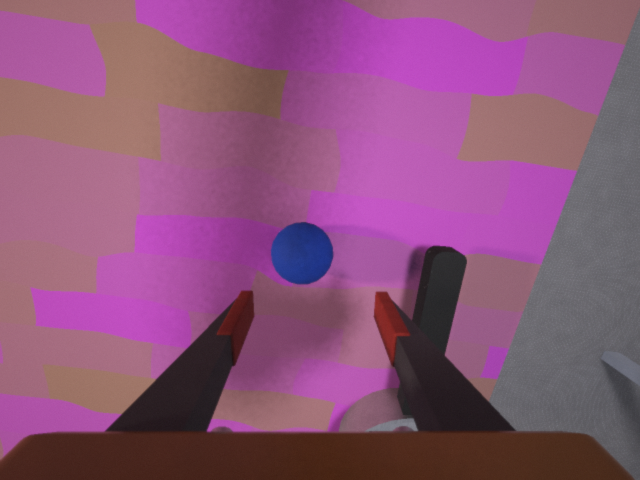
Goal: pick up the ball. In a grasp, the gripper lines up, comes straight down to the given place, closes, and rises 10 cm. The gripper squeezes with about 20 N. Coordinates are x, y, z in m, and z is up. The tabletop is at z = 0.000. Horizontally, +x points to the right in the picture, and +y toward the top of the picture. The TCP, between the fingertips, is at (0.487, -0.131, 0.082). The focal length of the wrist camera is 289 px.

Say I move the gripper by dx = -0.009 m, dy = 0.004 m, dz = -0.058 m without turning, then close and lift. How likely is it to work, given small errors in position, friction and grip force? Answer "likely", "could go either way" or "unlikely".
likely
